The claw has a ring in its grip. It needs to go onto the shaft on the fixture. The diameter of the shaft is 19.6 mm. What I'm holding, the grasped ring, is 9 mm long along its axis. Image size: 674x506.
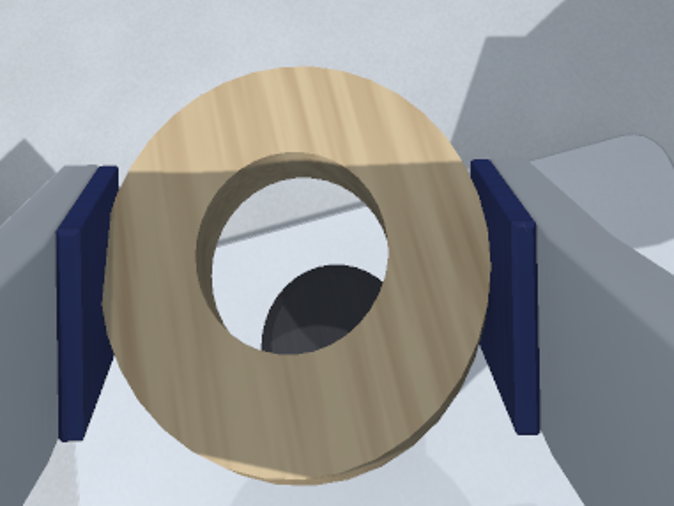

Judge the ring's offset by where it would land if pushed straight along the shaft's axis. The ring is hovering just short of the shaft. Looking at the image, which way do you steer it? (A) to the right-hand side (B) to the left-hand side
A
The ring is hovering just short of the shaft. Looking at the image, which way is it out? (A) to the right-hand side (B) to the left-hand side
B
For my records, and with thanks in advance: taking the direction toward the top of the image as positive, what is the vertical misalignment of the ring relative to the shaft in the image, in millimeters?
+4.9 mm
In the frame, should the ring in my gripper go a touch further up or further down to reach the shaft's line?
down
